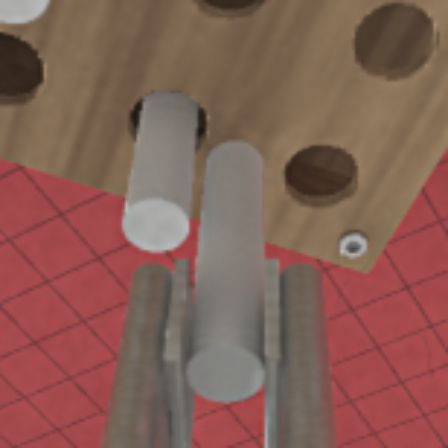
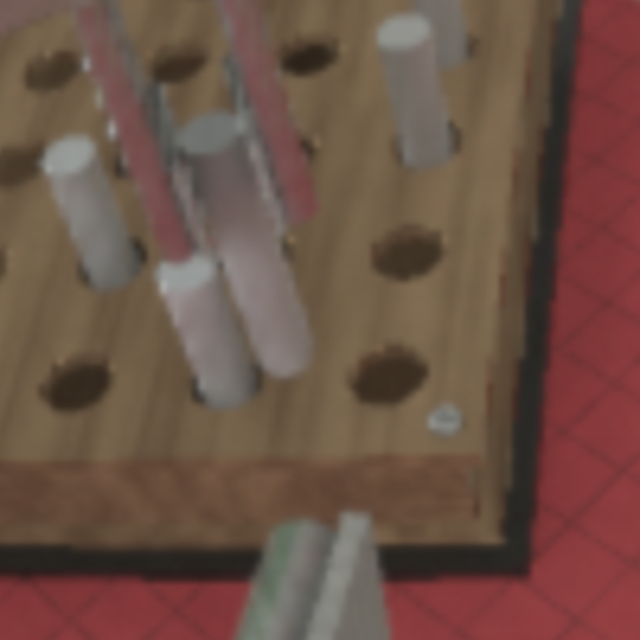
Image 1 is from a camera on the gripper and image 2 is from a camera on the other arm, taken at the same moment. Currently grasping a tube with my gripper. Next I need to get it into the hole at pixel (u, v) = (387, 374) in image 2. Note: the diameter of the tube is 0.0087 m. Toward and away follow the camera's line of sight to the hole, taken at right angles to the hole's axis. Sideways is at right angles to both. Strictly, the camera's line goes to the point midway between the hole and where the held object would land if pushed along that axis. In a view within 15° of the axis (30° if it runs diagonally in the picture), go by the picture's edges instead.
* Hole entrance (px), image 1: (321, 177)
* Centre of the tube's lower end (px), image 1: (235, 163)
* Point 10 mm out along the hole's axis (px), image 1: (325, 215)
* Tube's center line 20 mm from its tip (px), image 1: (231, 242)
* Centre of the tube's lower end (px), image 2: (287, 356)
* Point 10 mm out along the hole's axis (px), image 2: (374, 331)
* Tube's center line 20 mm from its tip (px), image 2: (254, 263)
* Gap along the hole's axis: 4.4 mm
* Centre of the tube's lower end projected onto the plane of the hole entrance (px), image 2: (294, 375)
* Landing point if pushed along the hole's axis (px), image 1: (235, 147)

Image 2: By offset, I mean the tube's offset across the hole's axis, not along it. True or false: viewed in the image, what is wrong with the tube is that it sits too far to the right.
False

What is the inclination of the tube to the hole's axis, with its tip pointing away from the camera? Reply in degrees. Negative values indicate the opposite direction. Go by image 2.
-2

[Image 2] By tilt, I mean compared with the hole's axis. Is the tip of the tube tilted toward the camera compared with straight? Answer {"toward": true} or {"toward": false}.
{"toward": true}

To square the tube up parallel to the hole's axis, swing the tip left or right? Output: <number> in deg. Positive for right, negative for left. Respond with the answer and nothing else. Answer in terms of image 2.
-1

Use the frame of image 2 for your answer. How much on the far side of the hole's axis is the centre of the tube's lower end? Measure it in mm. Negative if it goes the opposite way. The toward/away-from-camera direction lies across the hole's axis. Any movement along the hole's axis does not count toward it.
5.7

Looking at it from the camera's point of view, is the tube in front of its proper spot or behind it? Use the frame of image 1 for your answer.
front

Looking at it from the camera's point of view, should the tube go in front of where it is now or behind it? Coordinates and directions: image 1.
behind
